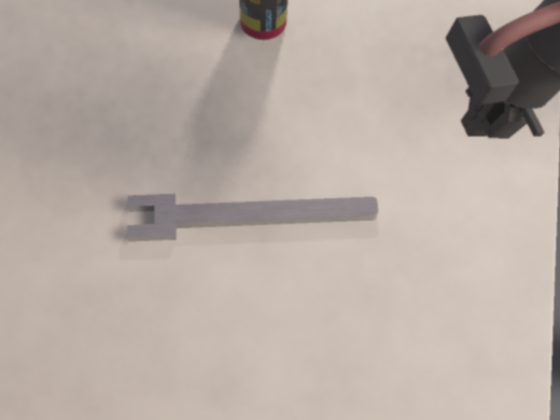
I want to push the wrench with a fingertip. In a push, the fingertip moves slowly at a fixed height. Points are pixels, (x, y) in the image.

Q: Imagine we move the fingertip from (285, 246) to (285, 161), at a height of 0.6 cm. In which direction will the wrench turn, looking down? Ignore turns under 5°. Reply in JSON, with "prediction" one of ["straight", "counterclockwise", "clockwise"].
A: {"prediction": "counterclockwise"}
